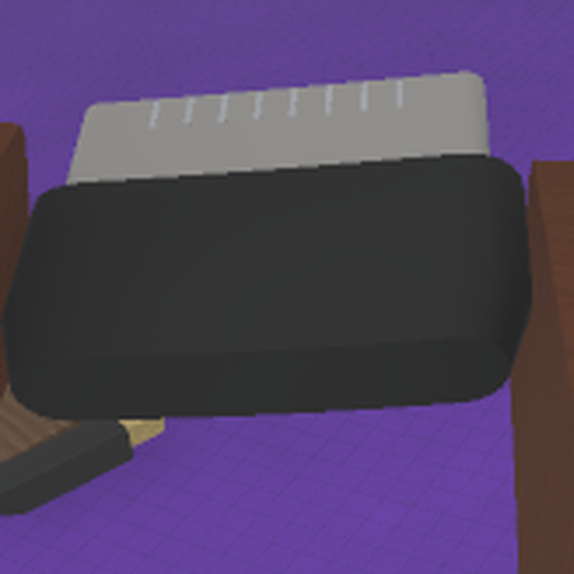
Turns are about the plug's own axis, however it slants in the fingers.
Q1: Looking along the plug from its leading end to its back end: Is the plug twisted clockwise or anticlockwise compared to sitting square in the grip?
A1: clockwise
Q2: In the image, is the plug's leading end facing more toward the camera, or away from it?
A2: away
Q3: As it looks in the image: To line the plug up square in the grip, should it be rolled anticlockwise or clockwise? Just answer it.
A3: clockwise
